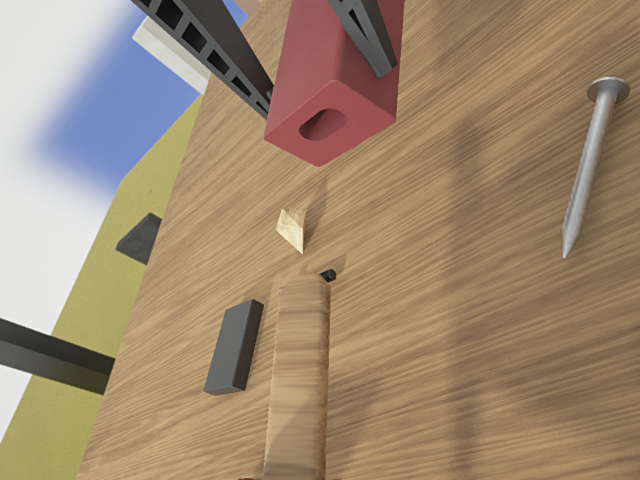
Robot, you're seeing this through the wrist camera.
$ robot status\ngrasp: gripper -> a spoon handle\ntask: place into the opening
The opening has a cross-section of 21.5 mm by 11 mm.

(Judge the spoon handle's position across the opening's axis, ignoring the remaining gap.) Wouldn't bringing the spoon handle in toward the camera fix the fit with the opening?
Yes
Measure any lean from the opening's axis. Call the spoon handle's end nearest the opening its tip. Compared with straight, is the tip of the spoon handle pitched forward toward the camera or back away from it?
The tip is pitched back away from the camera.
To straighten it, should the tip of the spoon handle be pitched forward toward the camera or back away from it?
The tip should be pitched forward toward the camera.
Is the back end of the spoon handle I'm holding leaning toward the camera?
Yes.
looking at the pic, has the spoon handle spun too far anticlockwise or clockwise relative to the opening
clockwise
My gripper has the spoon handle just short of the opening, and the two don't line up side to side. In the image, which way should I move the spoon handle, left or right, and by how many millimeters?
Left, 1.8 mm
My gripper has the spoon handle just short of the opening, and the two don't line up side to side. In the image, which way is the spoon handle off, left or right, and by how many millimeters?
Right, 1.8 mm
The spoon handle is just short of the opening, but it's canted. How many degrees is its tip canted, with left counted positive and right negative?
+4.3°
